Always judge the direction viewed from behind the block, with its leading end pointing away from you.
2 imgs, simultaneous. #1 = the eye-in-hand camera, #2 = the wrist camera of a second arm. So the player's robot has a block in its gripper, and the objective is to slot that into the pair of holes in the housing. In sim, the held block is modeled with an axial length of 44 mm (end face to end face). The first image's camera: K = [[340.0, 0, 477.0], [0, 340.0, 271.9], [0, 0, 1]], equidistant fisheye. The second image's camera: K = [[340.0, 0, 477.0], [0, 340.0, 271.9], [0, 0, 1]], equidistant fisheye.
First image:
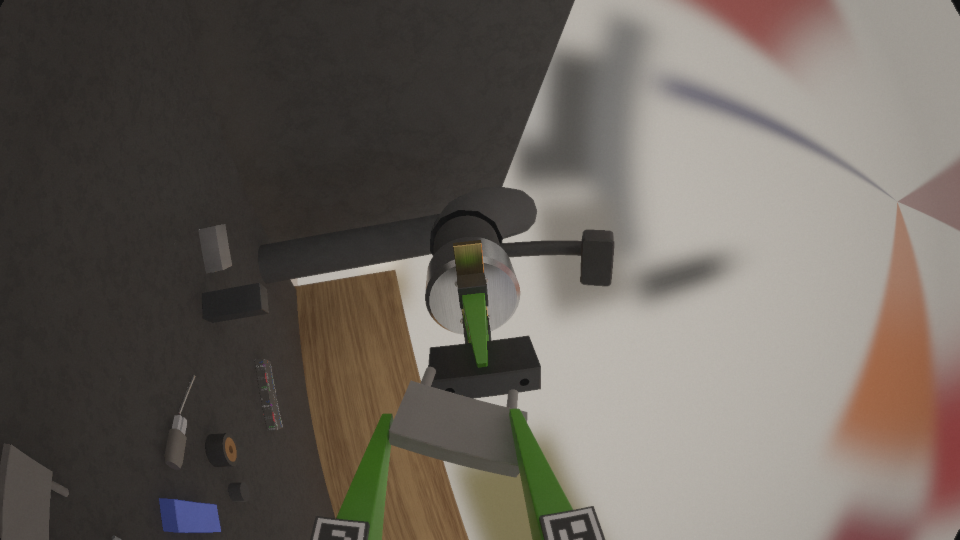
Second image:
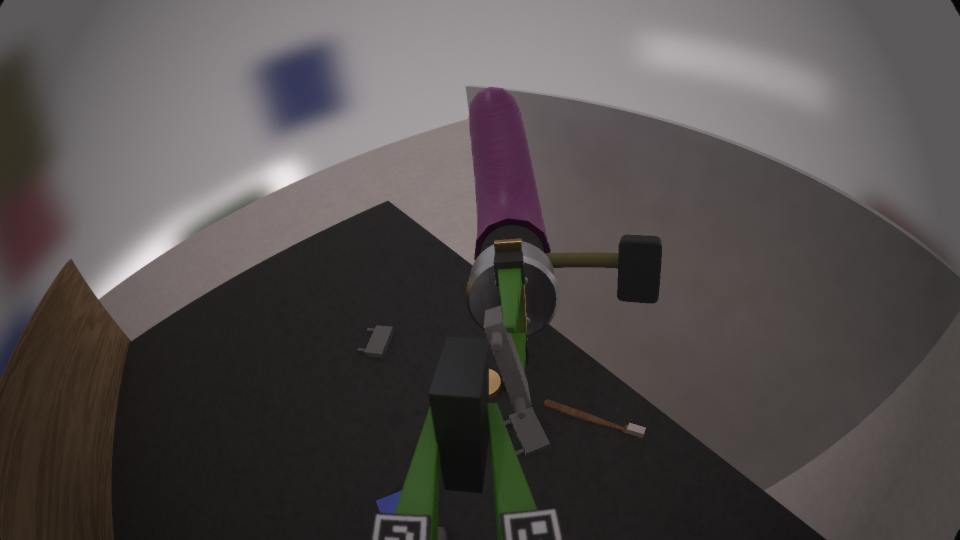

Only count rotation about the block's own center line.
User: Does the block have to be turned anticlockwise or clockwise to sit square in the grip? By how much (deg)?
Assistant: anticlockwise, 13 degrees
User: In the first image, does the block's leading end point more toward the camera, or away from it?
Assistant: away
